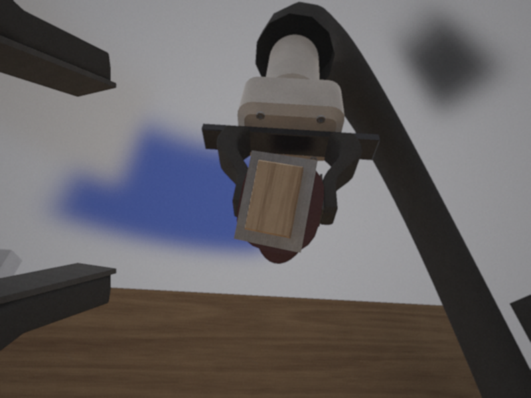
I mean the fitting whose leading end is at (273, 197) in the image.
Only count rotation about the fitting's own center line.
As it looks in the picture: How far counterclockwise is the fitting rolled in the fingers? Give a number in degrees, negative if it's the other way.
-7
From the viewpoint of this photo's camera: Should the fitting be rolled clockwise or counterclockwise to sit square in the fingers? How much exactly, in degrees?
7 deg counterclockwise
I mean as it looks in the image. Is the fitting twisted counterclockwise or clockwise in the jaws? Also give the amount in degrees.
7 deg clockwise
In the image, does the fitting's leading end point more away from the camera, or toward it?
toward
